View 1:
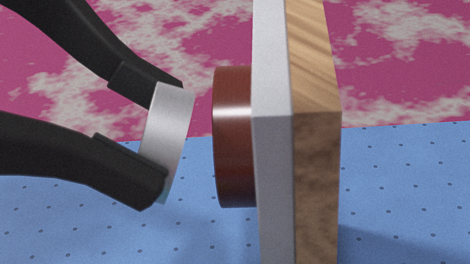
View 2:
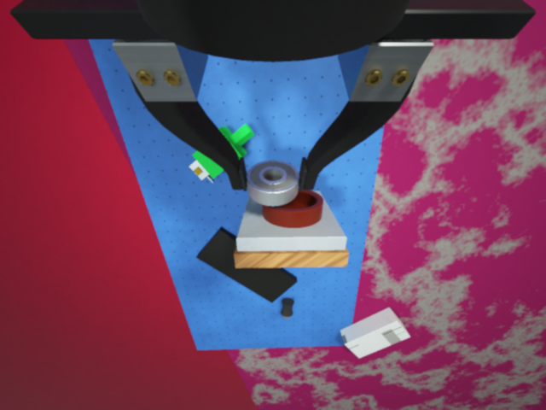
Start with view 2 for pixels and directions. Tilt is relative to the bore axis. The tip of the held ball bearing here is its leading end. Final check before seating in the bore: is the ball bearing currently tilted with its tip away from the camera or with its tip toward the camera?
It is tilted with its tip 21° away from the camera.
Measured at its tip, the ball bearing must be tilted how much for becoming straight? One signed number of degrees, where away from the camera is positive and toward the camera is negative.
-21°
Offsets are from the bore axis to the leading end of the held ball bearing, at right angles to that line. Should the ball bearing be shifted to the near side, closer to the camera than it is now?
No
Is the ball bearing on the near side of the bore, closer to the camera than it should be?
Yes
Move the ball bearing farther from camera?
Yes
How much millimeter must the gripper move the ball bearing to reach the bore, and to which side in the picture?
13.9 mm to the right
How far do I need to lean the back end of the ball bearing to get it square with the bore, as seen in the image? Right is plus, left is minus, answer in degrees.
-2°
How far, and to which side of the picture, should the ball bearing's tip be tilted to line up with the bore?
2° to the right
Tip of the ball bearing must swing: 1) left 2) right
2
